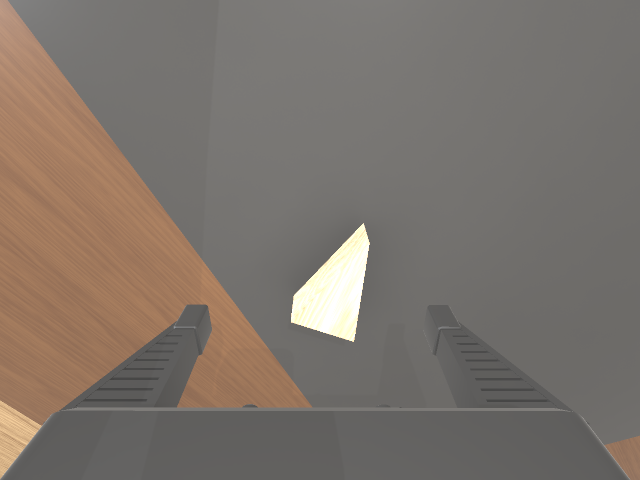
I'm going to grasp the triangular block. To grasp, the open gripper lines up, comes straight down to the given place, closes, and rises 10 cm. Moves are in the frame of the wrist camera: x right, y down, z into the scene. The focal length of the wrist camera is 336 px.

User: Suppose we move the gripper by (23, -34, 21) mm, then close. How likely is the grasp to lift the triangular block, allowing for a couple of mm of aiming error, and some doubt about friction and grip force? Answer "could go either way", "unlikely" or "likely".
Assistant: likely

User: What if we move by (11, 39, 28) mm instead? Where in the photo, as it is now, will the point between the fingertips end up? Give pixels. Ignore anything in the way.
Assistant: (338, 379)

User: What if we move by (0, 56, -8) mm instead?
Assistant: (317, 456)
